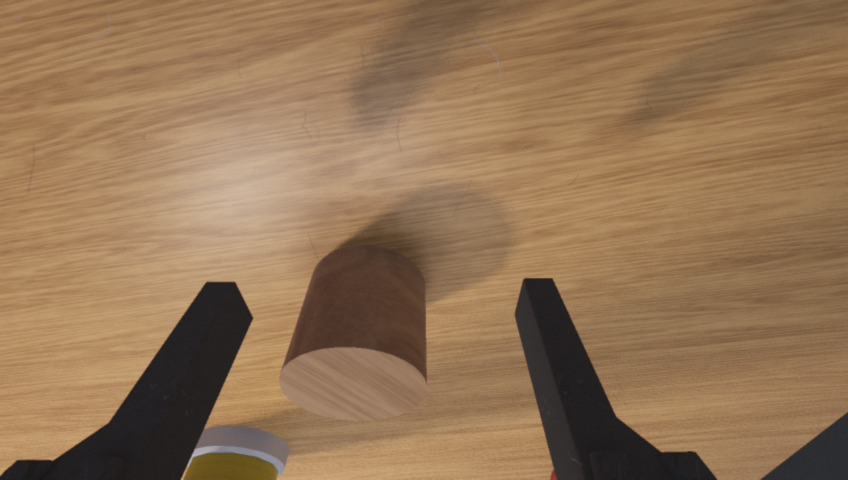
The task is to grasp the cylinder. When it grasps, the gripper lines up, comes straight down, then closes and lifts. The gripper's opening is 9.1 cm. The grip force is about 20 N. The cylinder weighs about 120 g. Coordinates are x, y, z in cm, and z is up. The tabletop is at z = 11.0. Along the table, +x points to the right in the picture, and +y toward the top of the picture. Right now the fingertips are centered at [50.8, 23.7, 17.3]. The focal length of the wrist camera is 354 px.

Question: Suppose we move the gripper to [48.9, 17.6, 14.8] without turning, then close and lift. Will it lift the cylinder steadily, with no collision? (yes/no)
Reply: yes

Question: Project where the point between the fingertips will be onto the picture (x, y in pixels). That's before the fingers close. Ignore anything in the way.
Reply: [357, 341]
